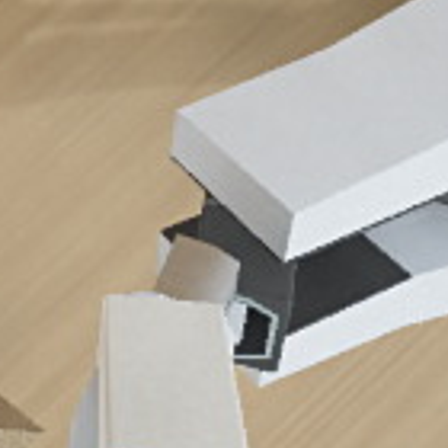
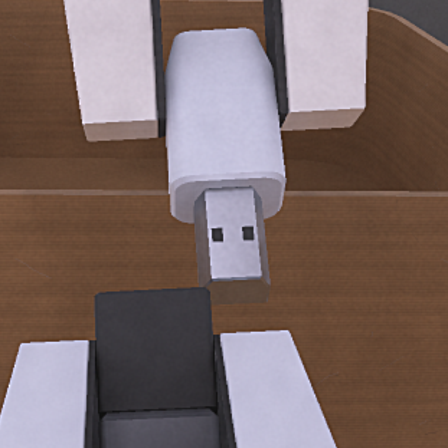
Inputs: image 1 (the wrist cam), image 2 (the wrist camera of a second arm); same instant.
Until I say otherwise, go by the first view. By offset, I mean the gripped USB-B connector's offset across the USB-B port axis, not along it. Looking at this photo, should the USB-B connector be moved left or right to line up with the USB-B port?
It should be moved right.

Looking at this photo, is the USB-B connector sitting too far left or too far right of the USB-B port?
It's sitting too far left.

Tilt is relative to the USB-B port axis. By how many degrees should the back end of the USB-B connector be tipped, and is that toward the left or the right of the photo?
8°, toward the right.

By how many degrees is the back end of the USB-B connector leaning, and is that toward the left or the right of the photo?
8°, toward the left.

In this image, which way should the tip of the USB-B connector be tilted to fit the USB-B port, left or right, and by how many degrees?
Left, 8 degrees

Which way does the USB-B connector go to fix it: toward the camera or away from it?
Away from the camera, 10 mm.

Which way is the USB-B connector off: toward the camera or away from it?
Toward the camera, 10 mm.

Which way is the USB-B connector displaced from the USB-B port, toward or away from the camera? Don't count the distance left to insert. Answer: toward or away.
toward
